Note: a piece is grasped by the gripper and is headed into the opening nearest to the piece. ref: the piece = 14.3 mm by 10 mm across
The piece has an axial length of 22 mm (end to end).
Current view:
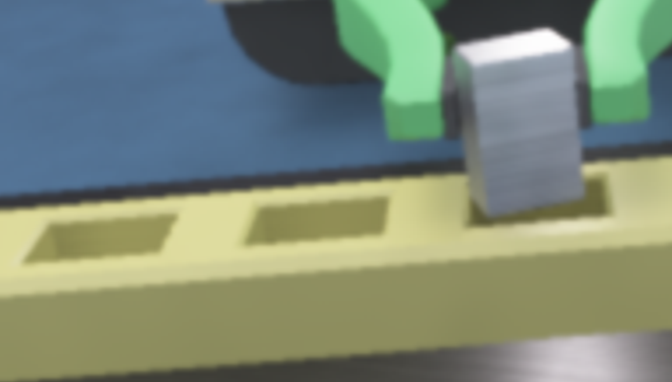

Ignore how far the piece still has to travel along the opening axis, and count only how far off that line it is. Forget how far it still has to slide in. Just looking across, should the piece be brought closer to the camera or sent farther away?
farther away
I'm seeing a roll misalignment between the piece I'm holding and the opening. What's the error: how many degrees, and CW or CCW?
17° CCW
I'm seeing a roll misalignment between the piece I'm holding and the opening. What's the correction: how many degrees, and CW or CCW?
17° CW
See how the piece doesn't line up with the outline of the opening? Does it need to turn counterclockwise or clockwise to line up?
clockwise
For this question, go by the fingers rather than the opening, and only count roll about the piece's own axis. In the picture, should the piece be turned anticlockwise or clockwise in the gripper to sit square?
clockwise
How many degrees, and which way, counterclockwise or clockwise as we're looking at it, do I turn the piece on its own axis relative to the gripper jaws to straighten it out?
17 degrees clockwise
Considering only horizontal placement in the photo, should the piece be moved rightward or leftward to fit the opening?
It should be moved rightward.
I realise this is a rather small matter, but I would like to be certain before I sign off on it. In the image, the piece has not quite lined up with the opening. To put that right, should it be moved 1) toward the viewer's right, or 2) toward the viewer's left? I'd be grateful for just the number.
1
